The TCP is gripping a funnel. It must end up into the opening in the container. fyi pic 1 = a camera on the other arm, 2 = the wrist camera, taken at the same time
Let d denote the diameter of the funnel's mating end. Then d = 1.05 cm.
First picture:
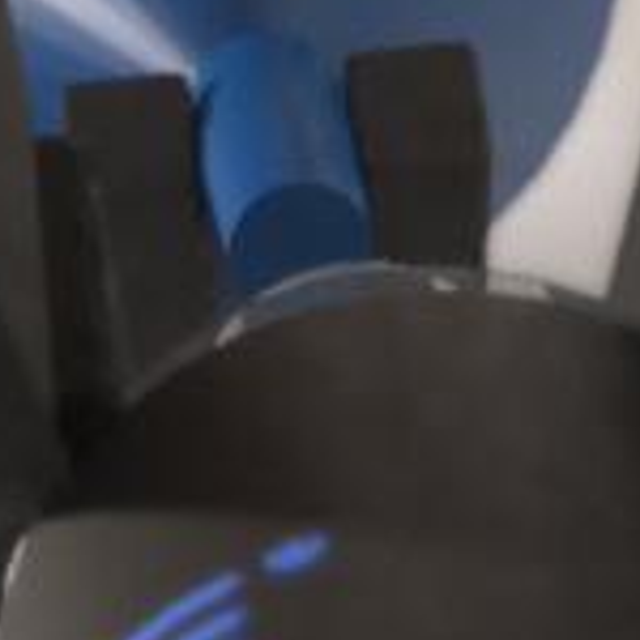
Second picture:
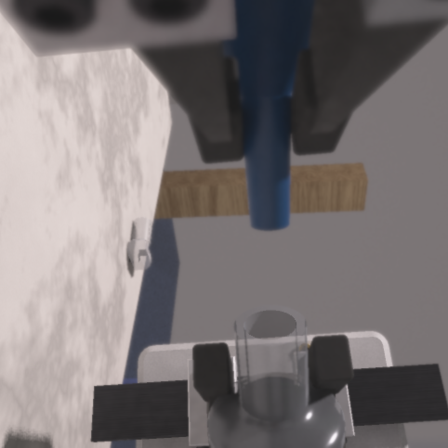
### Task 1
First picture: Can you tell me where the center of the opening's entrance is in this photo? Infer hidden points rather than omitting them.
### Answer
x=357, y=420

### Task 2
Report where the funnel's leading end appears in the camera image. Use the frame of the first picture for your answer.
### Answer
x=300, y=251

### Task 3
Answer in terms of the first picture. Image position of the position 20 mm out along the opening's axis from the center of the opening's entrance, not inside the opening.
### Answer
x=328, y=291

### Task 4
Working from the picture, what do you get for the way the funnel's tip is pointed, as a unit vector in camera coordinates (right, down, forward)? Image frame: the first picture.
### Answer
[0.05, 0.52, -0.85]

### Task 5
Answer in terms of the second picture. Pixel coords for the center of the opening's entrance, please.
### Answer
x=270, y=324

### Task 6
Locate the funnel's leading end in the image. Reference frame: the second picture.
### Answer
x=269, y=224

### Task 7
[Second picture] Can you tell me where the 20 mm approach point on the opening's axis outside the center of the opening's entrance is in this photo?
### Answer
x=265, y=244

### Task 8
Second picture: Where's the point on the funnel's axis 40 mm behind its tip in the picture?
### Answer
x=262, y=29

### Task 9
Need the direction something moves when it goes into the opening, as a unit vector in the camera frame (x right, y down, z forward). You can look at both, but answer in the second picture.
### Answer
[0.08, 0.94, 0.33]

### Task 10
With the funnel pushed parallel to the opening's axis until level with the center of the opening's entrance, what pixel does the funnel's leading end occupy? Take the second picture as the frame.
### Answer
x=275, y=321

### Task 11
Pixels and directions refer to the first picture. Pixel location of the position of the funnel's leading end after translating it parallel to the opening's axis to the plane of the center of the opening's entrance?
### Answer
x=330, y=402

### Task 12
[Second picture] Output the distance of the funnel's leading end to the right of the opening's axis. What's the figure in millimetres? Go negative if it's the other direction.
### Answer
1.2

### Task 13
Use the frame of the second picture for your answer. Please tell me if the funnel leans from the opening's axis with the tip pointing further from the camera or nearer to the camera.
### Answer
nearer

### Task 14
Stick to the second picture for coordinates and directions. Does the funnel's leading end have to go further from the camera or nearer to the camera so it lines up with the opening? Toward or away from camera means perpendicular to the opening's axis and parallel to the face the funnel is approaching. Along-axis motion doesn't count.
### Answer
nearer

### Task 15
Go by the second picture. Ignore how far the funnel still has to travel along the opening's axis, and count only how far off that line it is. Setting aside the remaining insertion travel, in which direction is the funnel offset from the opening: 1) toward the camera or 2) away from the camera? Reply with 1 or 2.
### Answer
2

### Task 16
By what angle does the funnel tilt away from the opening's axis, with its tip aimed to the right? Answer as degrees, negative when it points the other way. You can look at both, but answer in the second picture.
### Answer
-1

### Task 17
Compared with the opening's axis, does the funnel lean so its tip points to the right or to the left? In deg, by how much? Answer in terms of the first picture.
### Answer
right, 1 degree
